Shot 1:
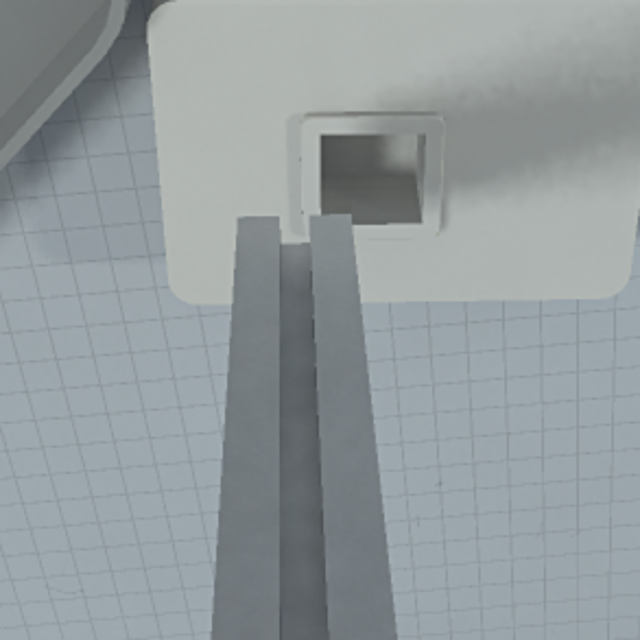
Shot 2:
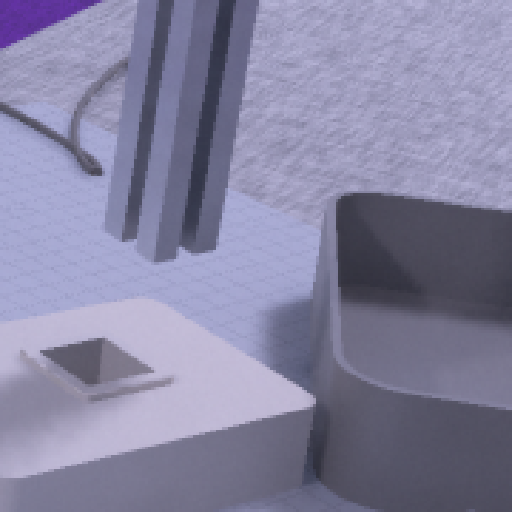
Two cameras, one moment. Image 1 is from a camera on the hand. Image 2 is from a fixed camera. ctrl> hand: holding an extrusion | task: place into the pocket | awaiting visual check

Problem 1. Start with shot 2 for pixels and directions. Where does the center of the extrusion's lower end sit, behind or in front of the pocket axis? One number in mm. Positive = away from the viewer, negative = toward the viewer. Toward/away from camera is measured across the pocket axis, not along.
9.9
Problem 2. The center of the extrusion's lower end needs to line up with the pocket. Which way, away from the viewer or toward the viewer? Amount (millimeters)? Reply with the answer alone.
9.9 mm toward
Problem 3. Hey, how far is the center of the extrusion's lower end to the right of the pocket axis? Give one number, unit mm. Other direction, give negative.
11.3
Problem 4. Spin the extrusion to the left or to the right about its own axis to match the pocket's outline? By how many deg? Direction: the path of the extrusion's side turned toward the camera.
0°
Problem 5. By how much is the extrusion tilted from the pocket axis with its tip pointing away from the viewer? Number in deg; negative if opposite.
3
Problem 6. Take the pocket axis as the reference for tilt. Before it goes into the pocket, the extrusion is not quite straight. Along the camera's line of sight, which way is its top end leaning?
Toward the camera
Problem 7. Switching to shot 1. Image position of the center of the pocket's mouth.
(372, 180)
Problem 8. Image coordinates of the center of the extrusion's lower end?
(295, 264)
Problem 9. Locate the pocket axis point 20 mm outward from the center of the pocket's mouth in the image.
(376, 233)
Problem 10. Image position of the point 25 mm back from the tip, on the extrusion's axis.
(297, 342)
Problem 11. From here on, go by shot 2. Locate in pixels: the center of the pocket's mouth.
(96, 361)
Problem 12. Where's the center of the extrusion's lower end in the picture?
(159, 240)
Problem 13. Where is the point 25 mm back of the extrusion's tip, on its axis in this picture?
(174, 147)
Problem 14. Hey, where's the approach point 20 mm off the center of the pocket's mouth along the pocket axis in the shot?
(106, 287)
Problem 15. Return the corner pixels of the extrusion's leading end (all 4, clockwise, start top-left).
(103, 229), (165, 217), (216, 250), (153, 263)
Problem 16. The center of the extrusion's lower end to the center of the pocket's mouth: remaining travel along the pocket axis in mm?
30.4 mm
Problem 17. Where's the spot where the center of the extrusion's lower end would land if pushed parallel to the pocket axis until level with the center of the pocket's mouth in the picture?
(143, 351)
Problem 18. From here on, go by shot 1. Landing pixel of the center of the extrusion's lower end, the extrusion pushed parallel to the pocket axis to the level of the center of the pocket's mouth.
(297, 180)
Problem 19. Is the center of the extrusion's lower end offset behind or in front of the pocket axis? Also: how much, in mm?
0.4 mm in front
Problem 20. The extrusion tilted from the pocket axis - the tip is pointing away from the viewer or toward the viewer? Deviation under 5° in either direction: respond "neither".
neither
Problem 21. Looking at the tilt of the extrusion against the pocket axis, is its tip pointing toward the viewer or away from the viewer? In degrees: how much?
3° away
